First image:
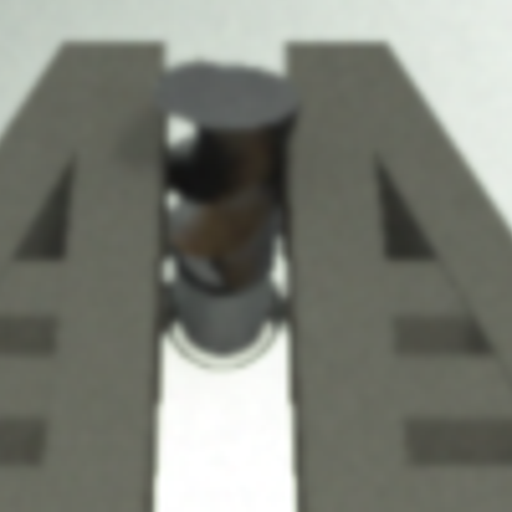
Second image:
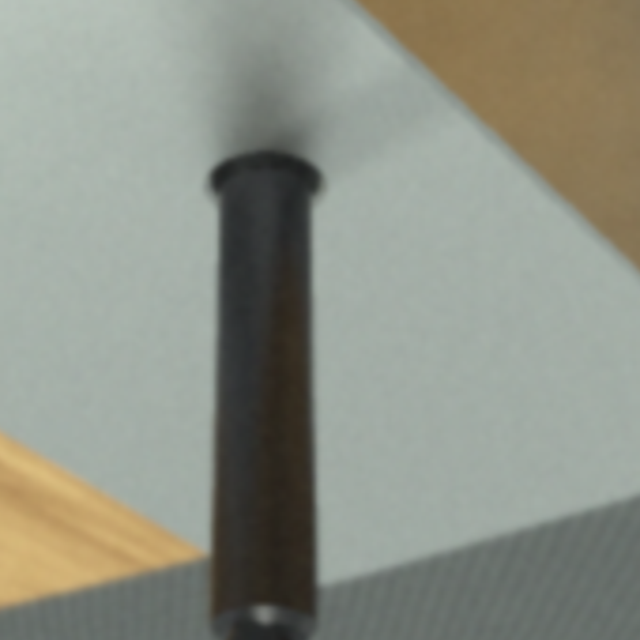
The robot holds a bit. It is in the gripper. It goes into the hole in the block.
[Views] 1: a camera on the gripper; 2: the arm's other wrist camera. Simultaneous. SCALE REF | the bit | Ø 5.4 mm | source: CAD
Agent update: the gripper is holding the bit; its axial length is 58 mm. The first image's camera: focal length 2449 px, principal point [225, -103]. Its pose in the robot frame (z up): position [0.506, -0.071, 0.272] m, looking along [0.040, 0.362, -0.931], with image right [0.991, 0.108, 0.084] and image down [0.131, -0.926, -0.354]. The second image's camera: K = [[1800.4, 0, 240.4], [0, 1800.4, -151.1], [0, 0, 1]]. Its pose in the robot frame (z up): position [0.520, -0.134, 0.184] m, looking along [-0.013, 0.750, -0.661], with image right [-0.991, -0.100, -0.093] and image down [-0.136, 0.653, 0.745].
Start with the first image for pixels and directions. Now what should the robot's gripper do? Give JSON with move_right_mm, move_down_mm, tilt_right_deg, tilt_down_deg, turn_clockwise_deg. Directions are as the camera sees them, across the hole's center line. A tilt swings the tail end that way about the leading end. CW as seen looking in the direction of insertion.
{"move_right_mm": 0.0, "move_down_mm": -0.2, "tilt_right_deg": 0, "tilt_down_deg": 0, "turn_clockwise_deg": 0}
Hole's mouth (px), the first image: [222, 309]
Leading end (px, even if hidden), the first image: [222, 313]
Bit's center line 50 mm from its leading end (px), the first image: [225, 141]
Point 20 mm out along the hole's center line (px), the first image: [222, 256]
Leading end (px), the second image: [265, 187]
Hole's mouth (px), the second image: [265, 187]
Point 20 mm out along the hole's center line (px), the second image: [265, 515]
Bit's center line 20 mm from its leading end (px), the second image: [264, 516]
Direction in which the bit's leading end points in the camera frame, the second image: [0.01, -0.71, 0.71]
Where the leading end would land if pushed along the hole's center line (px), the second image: [265, 185]
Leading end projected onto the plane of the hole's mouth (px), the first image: [222, 313]
